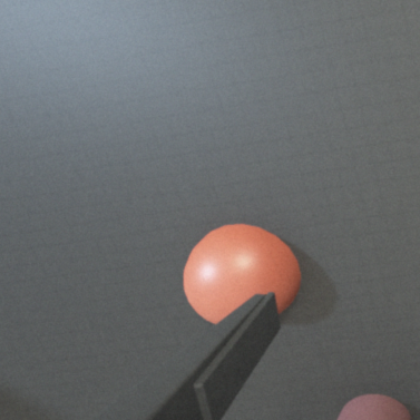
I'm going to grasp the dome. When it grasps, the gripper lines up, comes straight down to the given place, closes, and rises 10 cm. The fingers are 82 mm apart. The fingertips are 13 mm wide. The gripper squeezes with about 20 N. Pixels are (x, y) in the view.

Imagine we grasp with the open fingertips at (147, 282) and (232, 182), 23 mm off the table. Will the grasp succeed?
No.
